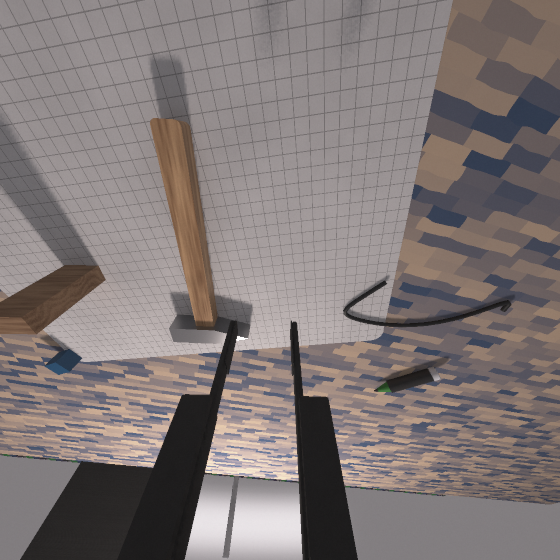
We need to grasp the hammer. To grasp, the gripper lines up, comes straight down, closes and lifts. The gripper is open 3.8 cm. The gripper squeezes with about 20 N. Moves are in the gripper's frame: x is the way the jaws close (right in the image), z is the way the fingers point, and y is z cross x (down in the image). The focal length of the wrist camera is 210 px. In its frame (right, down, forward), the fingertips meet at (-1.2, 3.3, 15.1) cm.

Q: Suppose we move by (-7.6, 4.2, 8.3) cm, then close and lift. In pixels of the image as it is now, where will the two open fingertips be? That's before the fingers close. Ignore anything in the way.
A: (187, 298) and (220, 298)

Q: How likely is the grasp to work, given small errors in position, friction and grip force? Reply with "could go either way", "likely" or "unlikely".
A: likely
